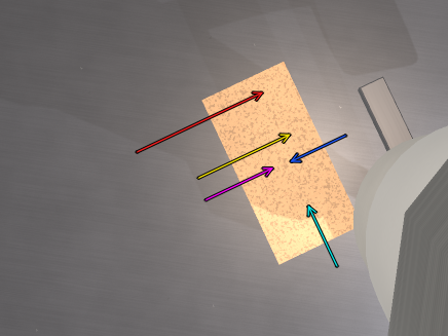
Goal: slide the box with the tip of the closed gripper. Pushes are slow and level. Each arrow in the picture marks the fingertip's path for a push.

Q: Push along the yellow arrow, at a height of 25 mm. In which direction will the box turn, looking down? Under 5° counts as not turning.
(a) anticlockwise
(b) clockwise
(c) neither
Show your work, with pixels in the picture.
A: The push goes from (198, 178) to (289, 134).
In the picture, it goes mostly right.
The center of mass is at (285, 162).
The push's line passes above the center of mass.
Pushing right, above the center of mass, turns it clockwise.
Answer: b
